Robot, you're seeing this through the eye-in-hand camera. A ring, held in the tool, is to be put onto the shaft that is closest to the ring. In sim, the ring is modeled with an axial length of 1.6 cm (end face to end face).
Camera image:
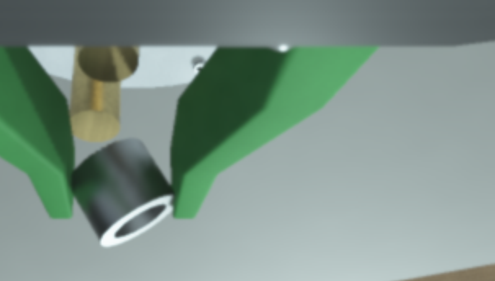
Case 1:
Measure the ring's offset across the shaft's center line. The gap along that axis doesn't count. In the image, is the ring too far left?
No
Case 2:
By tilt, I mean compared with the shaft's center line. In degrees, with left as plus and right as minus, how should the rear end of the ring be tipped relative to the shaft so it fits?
+31.4°
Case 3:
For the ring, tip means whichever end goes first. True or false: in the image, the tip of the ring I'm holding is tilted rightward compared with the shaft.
False
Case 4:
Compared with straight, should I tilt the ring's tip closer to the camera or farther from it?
Farther from the camera.
